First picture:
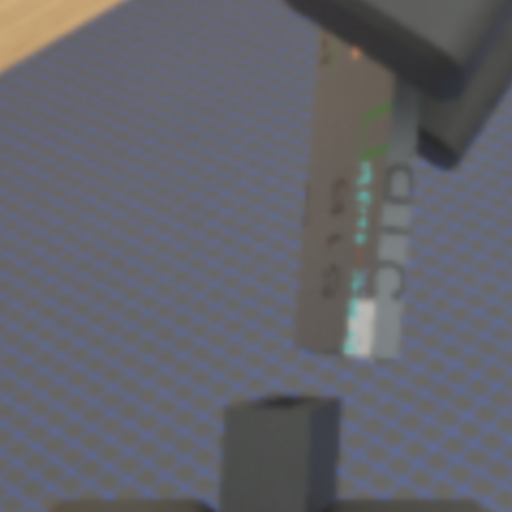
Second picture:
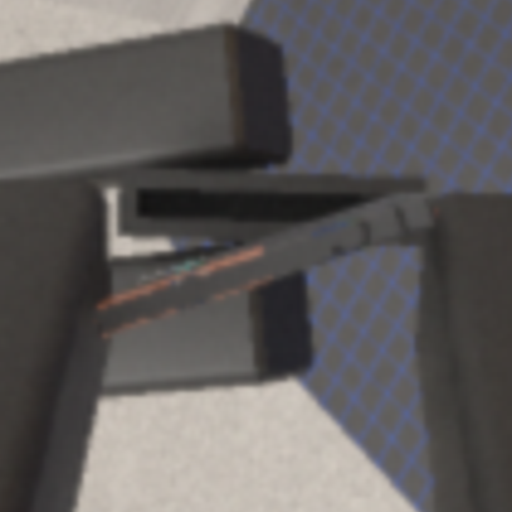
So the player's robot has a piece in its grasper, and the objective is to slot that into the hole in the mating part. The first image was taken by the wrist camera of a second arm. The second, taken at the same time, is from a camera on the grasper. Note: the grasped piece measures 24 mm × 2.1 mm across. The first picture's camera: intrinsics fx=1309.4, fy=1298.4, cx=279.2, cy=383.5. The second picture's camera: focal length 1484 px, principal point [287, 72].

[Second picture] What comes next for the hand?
Swing the piece's tail end 2.0° toward the top of the picture, pivoting on its leading end. Twist it 20.3° clockwise, as seen from its tail end. Move the piece 3.8 mm toward the top of the picture. Then slide it straight in.

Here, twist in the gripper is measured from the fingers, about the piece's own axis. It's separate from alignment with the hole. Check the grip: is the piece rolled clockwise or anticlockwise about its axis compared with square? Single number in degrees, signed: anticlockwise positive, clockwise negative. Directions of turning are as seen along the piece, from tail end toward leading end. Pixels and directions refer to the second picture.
20.3
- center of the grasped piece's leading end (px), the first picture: [339, 354]
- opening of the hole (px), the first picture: [290, 401]
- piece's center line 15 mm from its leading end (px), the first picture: [355, 173]
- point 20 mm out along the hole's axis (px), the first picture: [302, 160]
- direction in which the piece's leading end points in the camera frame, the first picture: [-0.08, 1.00, 0.04]
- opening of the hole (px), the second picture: [272, 206]
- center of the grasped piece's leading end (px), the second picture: [269, 248]
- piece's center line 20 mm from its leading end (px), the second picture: [267, 258]
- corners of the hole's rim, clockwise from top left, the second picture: [137, 187], [407, 195], [406, 226], [136, 218]
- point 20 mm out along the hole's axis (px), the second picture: [272, 199]
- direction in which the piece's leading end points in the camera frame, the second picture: [-0.01, 0.08, 1.00]
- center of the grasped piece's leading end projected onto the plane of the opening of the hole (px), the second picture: [269, 248]
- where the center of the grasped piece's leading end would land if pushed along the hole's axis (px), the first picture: [336, 403]

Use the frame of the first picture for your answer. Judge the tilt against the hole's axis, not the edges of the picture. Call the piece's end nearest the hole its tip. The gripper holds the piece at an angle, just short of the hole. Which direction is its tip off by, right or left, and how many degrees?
Left, 2.0 degrees
